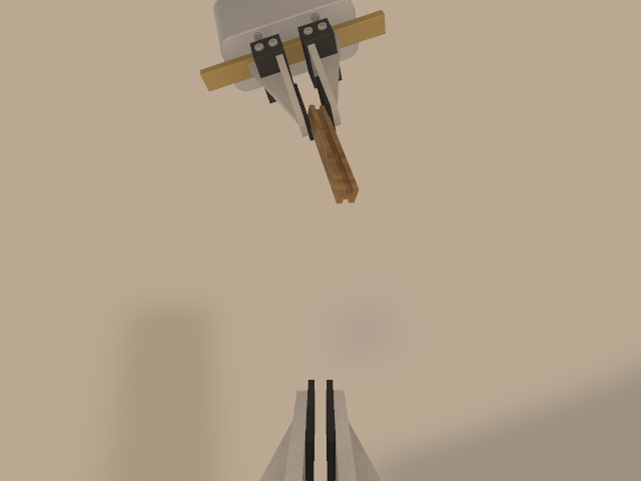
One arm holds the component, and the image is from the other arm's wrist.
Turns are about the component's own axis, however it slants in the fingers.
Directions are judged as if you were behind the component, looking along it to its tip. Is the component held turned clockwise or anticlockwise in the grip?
Anticlockwise

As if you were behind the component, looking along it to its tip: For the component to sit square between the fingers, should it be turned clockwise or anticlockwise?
Clockwise

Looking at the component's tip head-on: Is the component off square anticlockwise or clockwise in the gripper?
Clockwise

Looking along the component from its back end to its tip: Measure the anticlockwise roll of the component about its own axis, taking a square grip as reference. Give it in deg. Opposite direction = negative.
22.0
